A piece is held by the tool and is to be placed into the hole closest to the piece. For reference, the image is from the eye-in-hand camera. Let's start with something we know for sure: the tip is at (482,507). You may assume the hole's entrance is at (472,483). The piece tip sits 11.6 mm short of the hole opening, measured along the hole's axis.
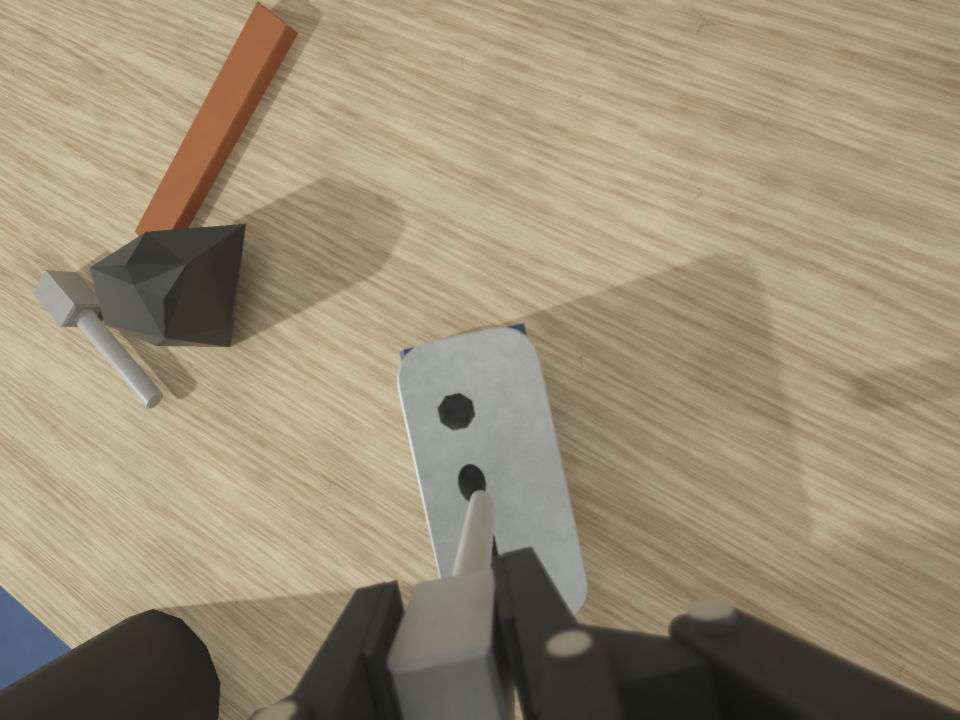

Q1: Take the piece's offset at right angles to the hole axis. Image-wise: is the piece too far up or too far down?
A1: Too far down
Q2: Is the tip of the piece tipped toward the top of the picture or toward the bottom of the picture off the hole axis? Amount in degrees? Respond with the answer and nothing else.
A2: 3° up
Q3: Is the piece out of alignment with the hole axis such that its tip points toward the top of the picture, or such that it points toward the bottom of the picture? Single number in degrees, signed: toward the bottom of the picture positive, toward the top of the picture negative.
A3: -3
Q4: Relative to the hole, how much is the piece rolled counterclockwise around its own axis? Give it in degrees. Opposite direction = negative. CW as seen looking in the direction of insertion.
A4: 1
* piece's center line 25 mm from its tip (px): (477,540)
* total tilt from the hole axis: 4°
